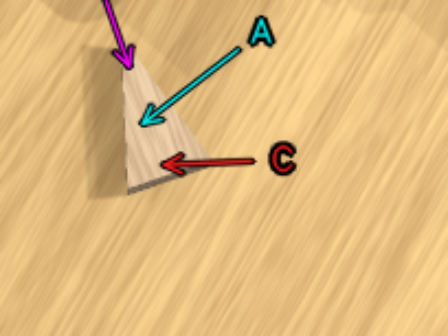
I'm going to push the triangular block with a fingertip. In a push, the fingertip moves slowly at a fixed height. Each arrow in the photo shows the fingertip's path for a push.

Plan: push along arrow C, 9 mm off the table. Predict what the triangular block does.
It slides, and turns clockwise by about 20° (seen from above).
